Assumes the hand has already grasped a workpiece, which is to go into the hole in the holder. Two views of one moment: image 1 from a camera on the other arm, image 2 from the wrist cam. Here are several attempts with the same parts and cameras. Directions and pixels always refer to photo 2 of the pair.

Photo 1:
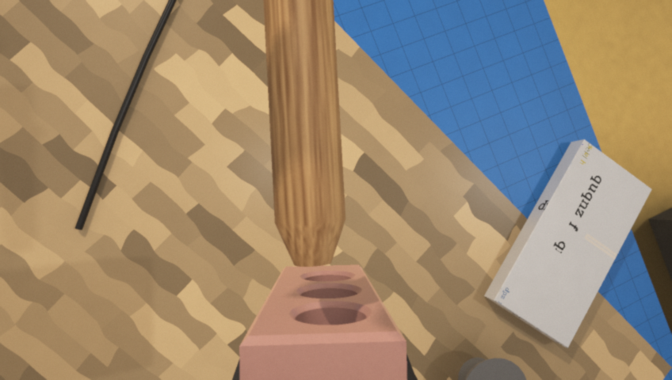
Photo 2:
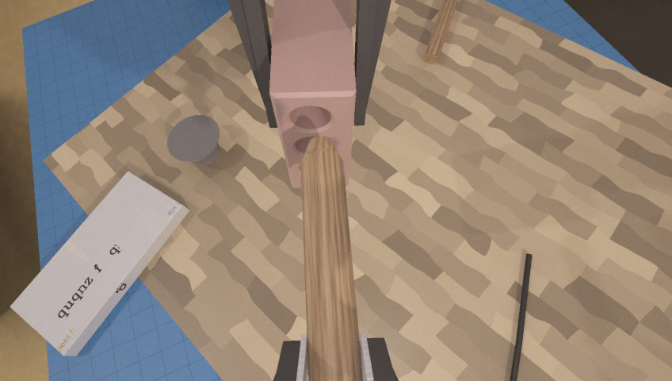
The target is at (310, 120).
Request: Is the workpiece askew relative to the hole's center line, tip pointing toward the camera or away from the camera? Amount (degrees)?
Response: 0°
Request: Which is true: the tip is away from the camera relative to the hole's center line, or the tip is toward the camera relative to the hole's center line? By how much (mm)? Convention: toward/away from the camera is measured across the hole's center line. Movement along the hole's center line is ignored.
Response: toward, 2.2 mm
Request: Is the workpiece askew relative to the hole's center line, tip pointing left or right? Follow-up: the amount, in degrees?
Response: left, 2°
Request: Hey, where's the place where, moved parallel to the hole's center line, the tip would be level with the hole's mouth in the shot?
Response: (320, 116)
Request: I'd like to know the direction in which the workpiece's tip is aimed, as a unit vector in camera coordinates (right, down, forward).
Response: [-0.07, -0.91, 0.41]

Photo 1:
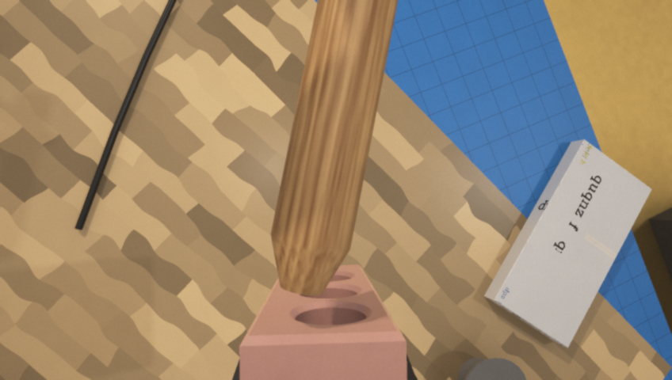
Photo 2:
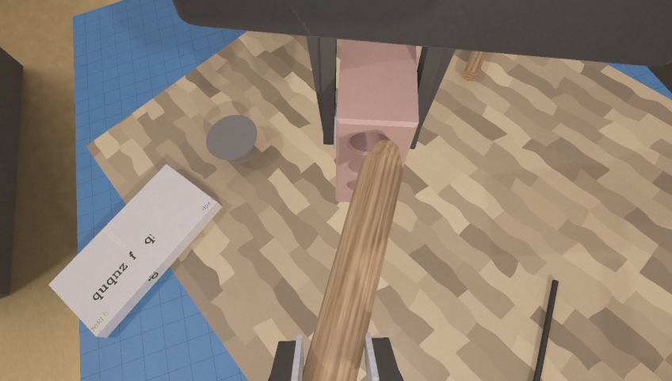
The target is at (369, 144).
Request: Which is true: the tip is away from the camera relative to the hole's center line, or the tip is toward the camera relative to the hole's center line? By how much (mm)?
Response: toward, 11.1 mm
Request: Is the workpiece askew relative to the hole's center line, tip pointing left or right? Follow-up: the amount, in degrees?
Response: right, 12°
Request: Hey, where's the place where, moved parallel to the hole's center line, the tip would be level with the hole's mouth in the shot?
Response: (387, 128)
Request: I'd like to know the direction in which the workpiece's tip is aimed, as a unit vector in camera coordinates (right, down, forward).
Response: [0.26, -0.88, 0.39]

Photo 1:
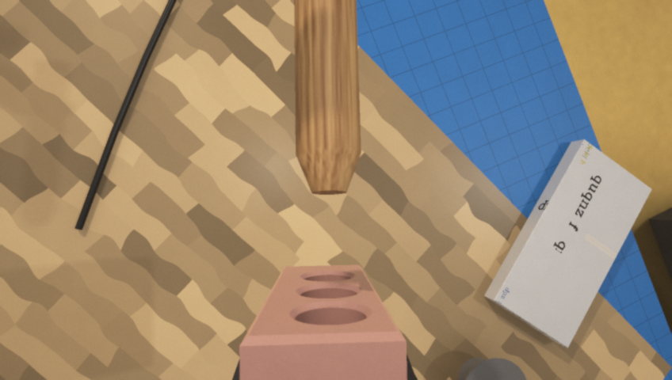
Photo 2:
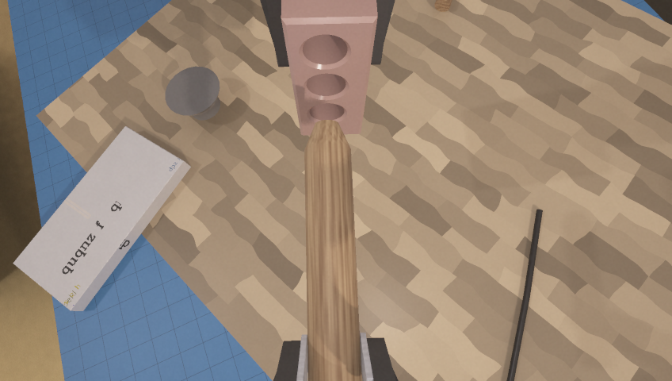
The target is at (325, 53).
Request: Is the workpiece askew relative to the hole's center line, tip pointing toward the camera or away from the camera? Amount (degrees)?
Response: toward, 6°
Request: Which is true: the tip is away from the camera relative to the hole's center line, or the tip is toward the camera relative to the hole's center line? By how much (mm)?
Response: away, 2.7 mm
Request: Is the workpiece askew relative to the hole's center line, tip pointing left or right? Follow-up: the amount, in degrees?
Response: 0°
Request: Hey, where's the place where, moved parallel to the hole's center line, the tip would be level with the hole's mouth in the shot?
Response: (324, 58)
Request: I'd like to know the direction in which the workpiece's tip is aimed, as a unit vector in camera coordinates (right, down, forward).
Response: [-0.04, -0.97, 0.23]

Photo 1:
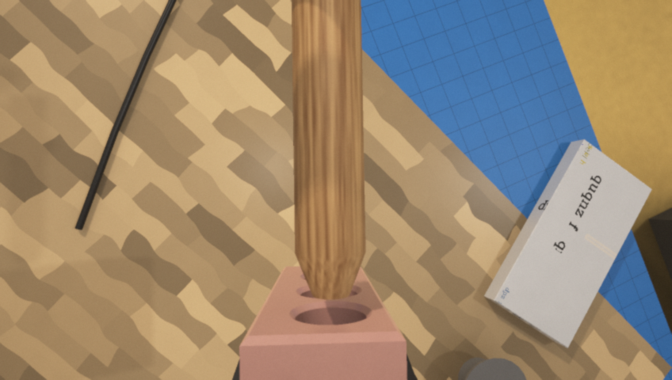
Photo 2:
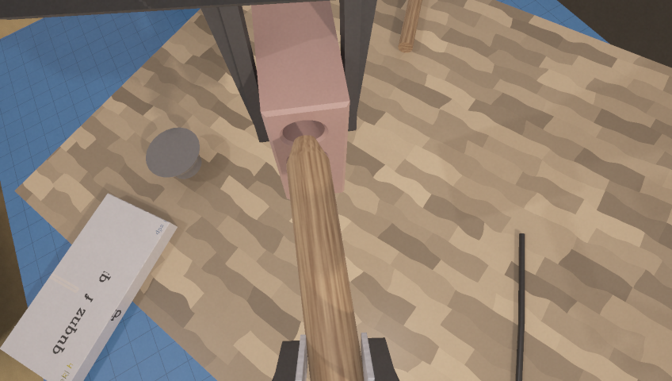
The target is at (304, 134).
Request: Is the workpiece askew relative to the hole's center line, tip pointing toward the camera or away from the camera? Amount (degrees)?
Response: 0°
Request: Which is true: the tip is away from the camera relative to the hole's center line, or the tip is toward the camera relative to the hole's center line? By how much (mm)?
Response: toward, 2.0 mm
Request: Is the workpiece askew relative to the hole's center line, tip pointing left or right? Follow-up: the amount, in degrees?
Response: 0°
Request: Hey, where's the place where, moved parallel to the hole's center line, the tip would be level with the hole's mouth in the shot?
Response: (303, 131)
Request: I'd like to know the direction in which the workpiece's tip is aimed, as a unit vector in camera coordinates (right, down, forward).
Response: [-0.15, -0.91, 0.39]
